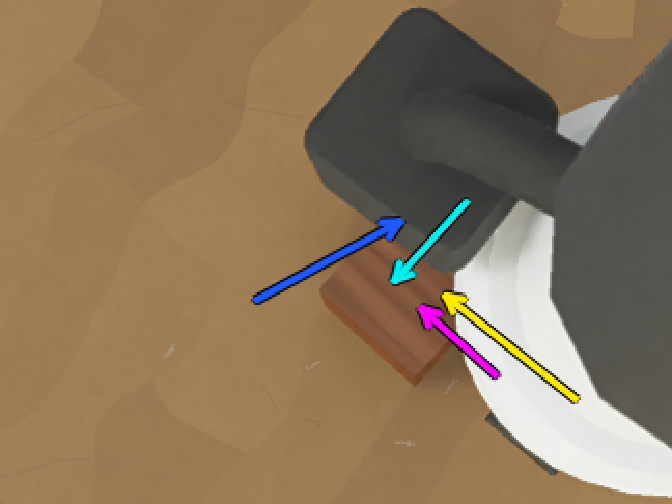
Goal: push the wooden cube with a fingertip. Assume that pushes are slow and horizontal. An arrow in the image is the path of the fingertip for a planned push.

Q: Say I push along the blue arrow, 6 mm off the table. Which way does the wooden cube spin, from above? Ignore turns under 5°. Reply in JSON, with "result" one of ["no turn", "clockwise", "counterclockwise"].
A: {"result": "clockwise"}
